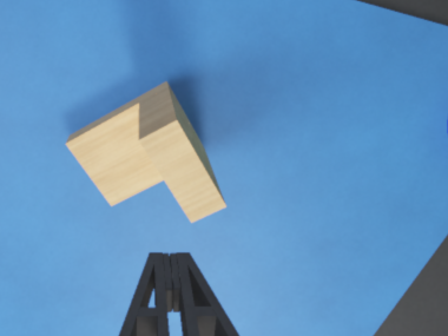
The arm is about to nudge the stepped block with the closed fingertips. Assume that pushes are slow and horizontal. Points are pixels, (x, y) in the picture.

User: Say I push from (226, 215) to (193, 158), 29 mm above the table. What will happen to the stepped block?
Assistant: It slides, and turns counterclockwise by about 10° (seen from above).
